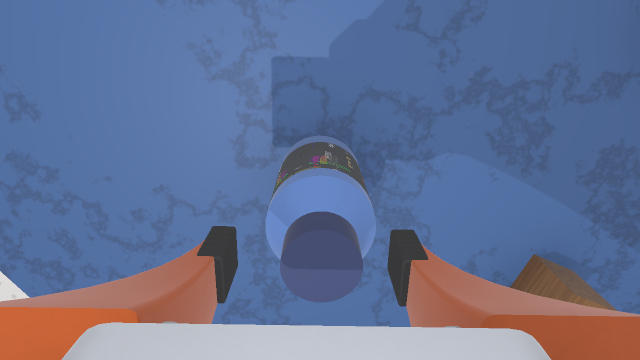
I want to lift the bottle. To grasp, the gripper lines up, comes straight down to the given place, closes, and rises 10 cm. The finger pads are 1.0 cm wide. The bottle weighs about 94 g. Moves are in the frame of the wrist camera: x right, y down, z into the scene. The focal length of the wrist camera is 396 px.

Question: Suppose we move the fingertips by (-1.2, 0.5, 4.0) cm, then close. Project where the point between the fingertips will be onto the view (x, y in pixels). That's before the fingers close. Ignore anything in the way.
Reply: (282, 244)

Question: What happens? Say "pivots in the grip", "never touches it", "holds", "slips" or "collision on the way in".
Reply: collision on the way in

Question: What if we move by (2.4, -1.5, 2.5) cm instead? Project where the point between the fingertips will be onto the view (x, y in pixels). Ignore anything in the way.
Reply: (385, 190)

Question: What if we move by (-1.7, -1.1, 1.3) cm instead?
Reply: (260, 204)
